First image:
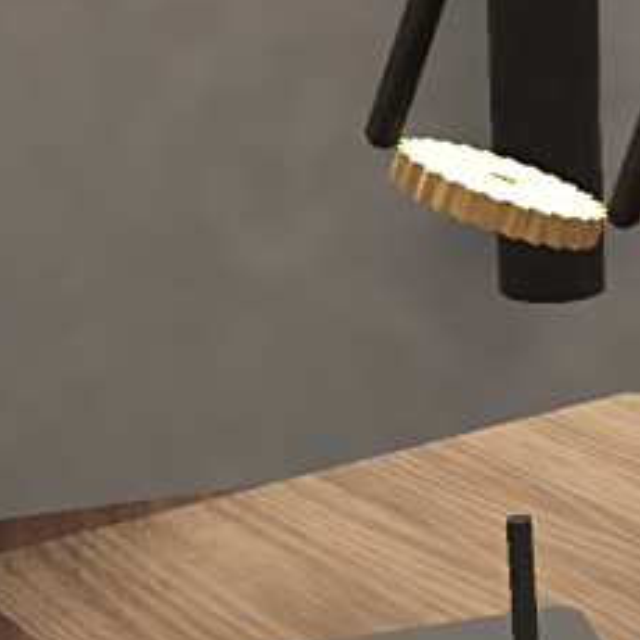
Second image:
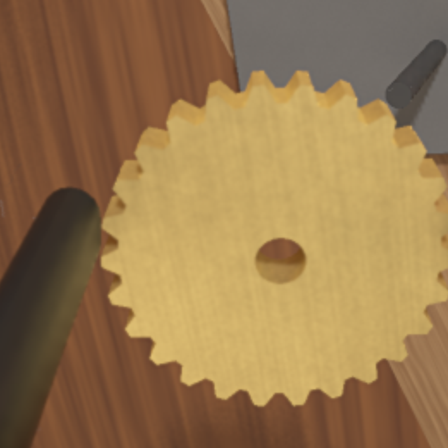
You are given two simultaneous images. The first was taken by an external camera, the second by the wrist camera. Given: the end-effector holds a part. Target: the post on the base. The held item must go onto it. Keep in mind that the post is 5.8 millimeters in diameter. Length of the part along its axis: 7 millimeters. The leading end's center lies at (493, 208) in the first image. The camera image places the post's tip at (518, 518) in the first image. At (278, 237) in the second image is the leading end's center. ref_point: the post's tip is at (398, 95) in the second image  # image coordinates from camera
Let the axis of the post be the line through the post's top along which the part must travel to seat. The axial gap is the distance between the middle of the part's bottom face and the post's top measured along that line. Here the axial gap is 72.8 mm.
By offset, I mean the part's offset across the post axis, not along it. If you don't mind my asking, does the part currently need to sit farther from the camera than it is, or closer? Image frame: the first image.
farther

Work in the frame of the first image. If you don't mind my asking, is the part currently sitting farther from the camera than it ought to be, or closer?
closer
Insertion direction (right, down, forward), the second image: [0.36, -0.38, 0.85]
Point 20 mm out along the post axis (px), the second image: (377, 119)
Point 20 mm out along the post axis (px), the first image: (513, 435)
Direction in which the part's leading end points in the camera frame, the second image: [-0.01, -0.42, 0.91]
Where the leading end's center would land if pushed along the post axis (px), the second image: (390, 105)
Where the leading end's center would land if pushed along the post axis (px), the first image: (512, 523)
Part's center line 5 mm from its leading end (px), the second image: (280, 254)
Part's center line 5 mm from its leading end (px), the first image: (501, 187)

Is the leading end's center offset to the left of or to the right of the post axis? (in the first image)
Left

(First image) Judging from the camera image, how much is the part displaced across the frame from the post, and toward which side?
1.5 mm toward the left

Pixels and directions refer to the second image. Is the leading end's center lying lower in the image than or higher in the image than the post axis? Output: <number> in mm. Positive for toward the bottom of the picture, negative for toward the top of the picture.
2.4

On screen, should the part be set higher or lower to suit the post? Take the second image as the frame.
higher

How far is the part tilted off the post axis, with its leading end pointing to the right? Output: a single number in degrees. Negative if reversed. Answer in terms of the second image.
-21

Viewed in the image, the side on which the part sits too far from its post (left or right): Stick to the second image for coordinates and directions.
Left
